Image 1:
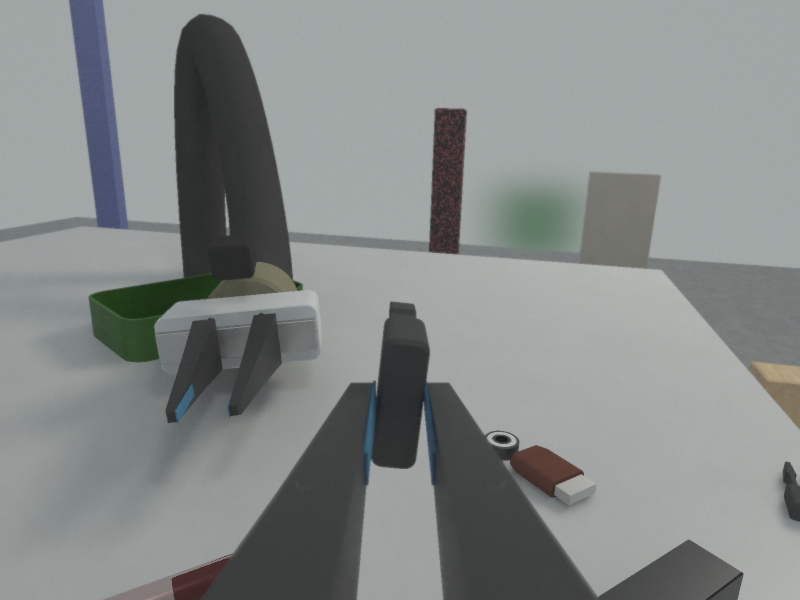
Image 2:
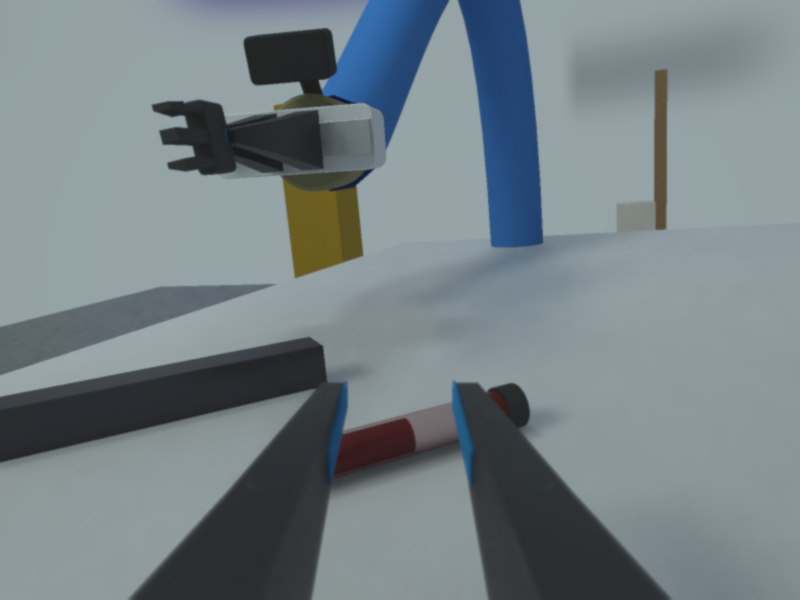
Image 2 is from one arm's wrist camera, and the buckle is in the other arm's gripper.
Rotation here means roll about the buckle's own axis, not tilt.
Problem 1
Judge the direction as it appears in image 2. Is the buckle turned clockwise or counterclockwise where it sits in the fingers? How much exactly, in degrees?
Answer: counterclockwise, 6.3°

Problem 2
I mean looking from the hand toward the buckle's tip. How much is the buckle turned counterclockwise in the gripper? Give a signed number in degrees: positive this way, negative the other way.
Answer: -6.3

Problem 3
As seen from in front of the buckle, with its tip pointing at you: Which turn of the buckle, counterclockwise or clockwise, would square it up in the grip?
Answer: clockwise
